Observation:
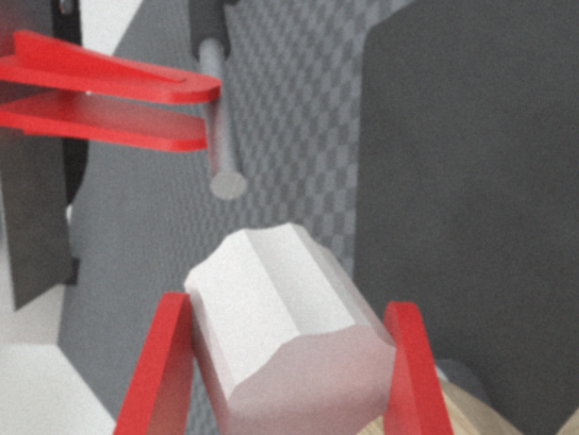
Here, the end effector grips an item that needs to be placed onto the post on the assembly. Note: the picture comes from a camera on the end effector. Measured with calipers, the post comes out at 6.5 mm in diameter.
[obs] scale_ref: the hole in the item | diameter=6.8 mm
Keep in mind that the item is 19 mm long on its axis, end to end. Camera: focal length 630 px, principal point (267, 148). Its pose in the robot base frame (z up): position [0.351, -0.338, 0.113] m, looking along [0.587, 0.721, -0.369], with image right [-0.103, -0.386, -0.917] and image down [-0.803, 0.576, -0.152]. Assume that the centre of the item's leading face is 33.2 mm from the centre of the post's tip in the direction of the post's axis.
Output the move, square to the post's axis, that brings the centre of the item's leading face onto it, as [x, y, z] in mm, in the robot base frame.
[-2.1, 5.5, 0.1]

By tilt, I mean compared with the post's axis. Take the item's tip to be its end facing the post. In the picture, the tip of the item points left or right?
left

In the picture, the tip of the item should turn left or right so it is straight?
right

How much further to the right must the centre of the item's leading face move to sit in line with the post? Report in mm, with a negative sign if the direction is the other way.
-2.4

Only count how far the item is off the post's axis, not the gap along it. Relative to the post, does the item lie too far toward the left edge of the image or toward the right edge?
It lies too far toward the right edge.

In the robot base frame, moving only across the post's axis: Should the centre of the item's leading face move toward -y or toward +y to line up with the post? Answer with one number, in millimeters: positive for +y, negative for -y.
5.5

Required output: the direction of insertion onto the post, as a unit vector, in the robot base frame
[0.92, 0.36, -0.12]

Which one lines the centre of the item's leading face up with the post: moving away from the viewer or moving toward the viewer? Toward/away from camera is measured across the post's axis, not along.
away

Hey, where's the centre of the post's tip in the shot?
(228, 185)

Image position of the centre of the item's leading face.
(258, 288)

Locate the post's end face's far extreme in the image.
(230, 199)

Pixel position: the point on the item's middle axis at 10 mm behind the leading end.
(285, 341)

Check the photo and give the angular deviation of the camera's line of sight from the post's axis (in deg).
35

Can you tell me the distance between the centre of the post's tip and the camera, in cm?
11.7 cm

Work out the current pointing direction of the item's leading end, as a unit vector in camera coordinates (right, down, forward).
[-0.34, -0.46, 0.82]

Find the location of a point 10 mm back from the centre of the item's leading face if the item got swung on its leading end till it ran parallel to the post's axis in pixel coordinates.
(268, 346)

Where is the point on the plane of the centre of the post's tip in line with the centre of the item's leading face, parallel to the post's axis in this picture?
(238, 159)
